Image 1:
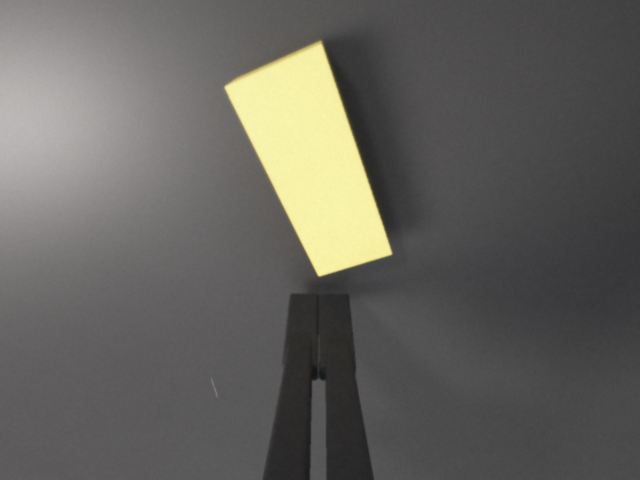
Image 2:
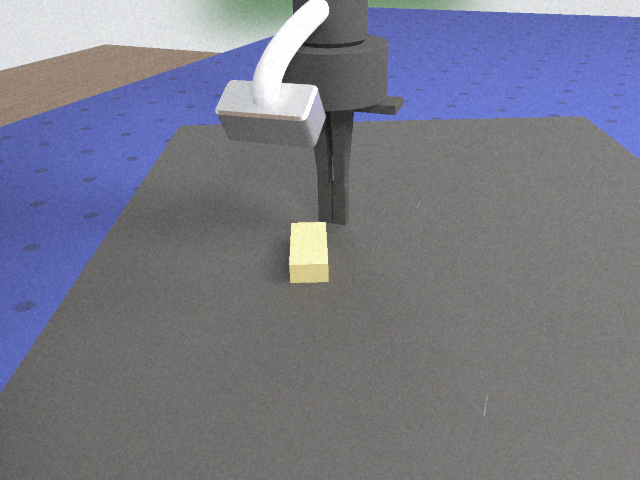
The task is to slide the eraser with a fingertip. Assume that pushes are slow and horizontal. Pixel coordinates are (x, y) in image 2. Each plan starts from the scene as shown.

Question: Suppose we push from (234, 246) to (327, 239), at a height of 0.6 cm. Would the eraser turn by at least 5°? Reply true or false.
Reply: true

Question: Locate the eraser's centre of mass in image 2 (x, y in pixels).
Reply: (308, 250)

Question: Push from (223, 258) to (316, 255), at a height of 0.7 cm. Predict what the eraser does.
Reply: It slides, and turns counterclockwise by about 45° (seen from above).

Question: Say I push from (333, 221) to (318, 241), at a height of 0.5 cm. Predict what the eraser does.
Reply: It slides along with almost no turn.

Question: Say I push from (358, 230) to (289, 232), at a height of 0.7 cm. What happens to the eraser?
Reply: It slides, and turns counterclockwise by about 45° (seen from above).
